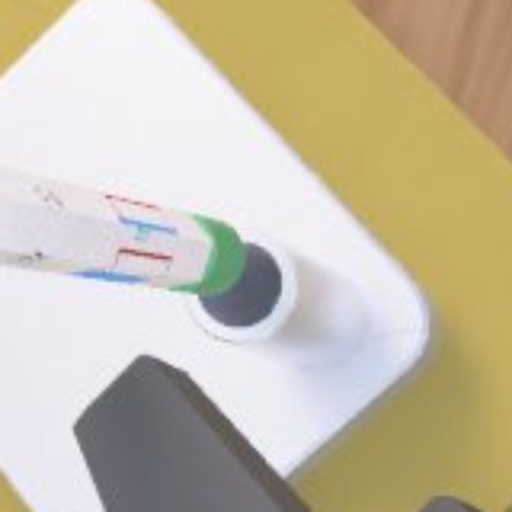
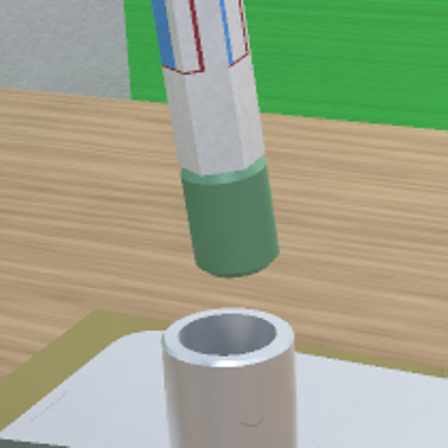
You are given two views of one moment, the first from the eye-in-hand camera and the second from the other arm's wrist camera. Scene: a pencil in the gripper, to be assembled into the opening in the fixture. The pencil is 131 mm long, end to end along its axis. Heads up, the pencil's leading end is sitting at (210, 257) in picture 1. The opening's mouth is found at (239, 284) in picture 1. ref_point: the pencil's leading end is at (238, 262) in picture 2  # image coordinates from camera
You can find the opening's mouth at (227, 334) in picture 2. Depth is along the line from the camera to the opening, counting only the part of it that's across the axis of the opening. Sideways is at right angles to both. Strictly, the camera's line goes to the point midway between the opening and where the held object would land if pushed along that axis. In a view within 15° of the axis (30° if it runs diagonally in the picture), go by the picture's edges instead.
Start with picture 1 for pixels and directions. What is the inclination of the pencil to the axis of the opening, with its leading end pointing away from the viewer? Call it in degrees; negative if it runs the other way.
+3
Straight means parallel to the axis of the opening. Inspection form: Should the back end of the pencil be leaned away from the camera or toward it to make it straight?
The back end should be leaned 3° away from the camera.
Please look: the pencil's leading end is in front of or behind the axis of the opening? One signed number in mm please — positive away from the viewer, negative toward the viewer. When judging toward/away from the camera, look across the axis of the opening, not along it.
+2.0
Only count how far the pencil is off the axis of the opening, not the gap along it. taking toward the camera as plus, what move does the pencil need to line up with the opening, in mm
+2.0 mm
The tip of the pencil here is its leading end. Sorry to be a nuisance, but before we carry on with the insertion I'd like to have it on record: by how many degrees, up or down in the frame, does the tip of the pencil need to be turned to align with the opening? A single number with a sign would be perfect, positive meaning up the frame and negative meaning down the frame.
-5°
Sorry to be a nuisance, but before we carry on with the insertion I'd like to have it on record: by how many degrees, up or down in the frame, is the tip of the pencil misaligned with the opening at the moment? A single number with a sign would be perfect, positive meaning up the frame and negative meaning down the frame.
+5°
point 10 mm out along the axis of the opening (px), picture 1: (213, 272)
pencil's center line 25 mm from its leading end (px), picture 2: (206, 59)
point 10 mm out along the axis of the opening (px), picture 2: (222, 254)
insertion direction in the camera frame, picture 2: [0.09, 0.95, 0.31]
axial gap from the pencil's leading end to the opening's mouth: 8.1 mm
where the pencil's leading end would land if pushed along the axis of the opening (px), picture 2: (241, 326)
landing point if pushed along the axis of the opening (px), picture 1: (230, 267)
